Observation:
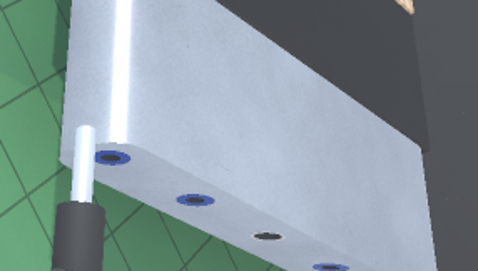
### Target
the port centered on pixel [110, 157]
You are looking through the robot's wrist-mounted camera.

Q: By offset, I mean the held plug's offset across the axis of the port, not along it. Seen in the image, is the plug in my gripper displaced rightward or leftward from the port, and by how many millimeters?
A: Leftward, 5 mm
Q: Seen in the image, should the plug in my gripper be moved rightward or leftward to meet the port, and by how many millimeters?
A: Rightward, 5 mm
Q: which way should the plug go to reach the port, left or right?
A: right
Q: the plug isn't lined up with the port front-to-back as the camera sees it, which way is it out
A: forward, toward the camera
